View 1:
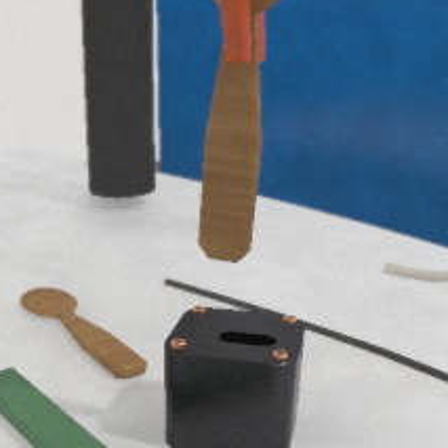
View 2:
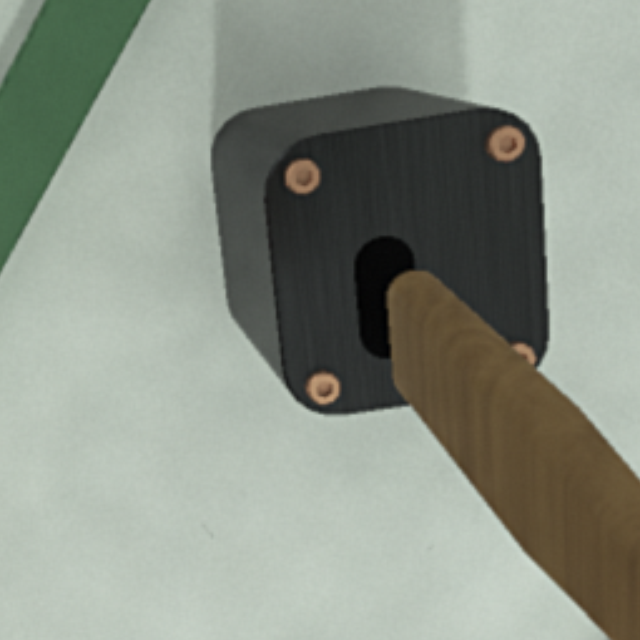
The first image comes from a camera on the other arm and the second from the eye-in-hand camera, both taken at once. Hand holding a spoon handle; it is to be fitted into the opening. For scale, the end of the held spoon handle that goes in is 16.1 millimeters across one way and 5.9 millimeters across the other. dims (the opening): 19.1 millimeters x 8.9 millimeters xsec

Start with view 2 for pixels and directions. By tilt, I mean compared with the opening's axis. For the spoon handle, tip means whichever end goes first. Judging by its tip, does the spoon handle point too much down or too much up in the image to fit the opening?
up

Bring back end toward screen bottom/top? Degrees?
Toward screen top, 5°

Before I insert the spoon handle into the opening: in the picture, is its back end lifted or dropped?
Dropped

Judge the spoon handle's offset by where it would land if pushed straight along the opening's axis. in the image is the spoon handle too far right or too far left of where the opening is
too far left

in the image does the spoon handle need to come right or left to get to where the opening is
right

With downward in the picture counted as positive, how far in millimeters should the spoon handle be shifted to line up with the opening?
+5.5 mm

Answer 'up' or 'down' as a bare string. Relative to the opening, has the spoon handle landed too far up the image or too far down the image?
up

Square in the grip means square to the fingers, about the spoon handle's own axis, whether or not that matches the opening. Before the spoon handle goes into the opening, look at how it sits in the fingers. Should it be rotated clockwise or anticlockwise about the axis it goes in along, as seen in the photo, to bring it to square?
It should be rotated clockwise.

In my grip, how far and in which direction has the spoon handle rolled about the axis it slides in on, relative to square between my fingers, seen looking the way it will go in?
11° counterclockwise

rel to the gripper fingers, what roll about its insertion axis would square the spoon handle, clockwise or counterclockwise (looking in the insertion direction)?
clockwise

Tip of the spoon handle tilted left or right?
Right

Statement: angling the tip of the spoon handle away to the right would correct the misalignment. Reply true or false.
false

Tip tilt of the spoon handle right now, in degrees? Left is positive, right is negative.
-2°
